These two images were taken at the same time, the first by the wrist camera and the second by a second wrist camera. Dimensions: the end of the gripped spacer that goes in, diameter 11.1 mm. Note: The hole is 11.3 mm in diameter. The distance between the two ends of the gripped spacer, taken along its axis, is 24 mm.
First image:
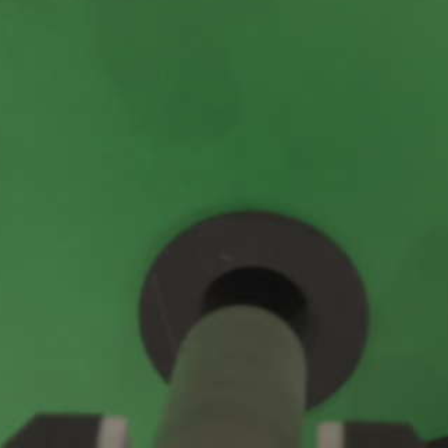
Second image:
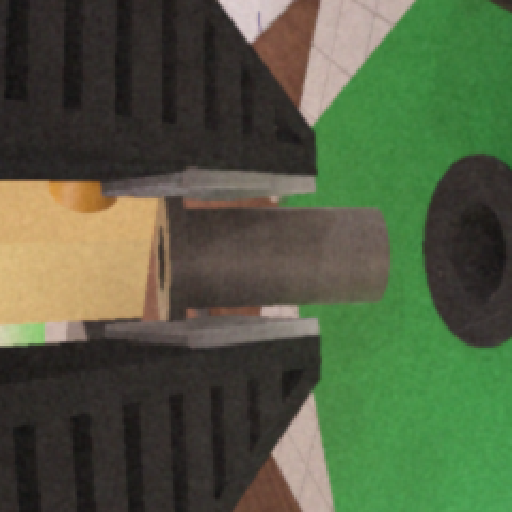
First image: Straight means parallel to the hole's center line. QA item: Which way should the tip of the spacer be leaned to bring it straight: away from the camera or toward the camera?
The tip should be leaned 9° toward the camera.
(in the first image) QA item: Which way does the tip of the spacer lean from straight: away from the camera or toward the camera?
The tip leans 9° away from the camera.
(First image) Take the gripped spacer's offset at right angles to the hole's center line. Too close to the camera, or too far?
Too close.
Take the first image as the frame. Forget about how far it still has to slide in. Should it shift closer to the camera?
No
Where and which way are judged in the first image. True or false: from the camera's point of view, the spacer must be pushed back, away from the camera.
True
